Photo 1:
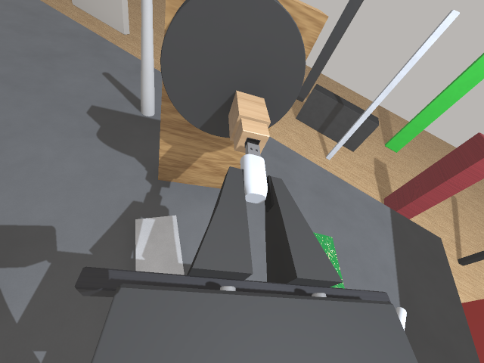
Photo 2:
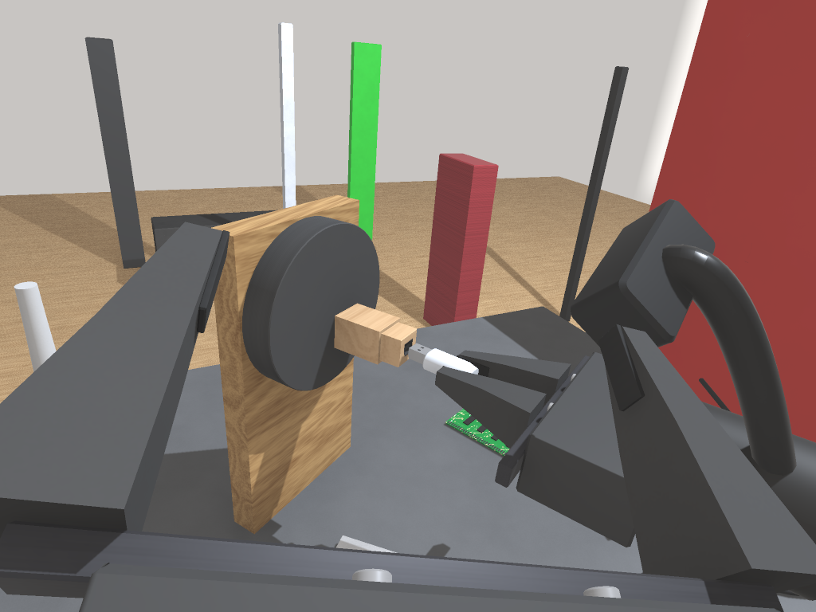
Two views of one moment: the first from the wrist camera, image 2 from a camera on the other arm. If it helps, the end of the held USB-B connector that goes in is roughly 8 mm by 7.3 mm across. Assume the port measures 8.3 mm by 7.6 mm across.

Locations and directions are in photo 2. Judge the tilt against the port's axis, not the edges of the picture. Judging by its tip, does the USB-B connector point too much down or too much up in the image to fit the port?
up

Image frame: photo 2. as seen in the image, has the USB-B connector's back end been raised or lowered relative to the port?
it's been lowered.

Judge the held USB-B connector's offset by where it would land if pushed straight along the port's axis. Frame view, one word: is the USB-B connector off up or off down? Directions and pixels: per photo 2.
down

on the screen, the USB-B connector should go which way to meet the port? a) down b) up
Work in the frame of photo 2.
b

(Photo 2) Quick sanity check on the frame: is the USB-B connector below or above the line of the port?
Below
